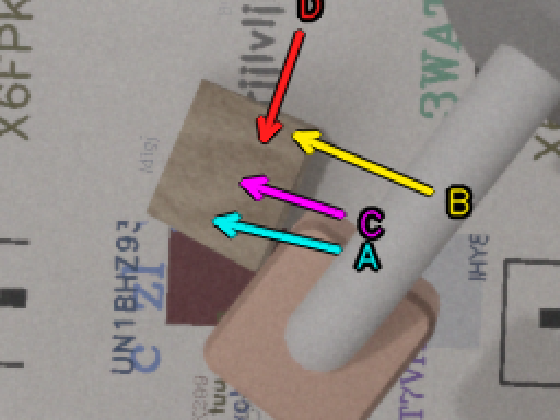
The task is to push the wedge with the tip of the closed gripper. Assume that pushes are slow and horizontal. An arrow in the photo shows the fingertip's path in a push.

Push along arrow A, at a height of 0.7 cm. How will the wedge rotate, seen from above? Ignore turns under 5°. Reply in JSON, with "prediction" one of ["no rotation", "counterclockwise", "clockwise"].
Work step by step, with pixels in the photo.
The push goes from [337, 249] to [217, 221].
In the photo, it goes mostly left.
The center of mass is at [247, 179].
The push's line passes below the center of mass.
Pushing left, below the center of mass, turns it clockwise.
Answer: {"prediction": "clockwise"}
